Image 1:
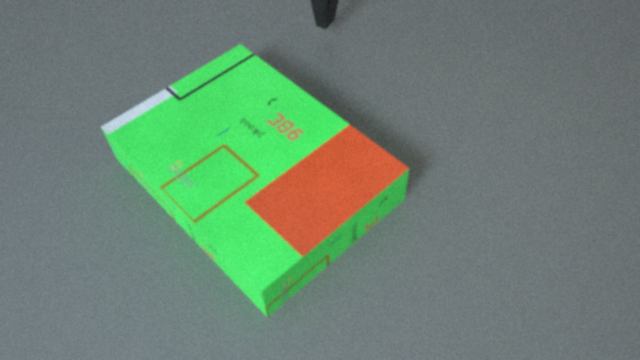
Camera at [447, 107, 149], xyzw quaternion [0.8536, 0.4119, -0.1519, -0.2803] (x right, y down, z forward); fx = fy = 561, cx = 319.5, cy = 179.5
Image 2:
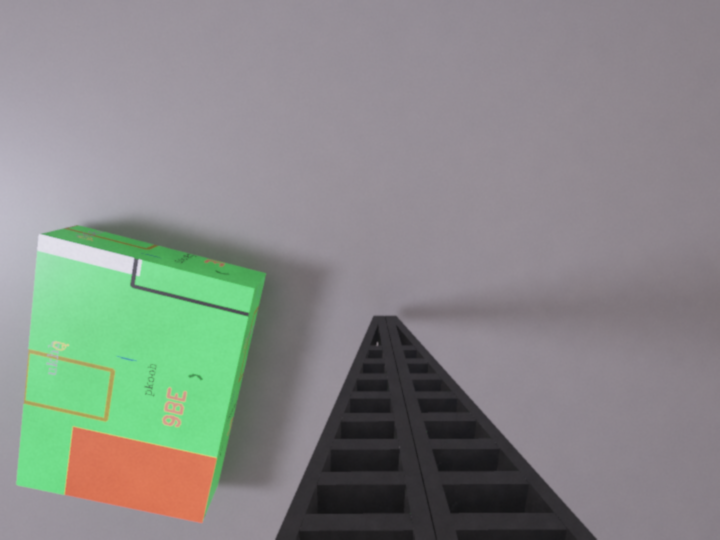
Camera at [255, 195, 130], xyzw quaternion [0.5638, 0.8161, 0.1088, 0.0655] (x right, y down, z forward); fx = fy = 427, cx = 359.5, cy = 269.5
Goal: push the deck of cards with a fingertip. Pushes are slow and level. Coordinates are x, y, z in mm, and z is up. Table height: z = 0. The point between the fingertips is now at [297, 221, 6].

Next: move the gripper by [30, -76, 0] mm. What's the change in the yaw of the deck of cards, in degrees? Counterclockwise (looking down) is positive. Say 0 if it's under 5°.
39

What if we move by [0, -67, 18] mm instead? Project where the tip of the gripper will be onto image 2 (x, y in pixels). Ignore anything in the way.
[141, 260]

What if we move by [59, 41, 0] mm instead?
[432, 508]
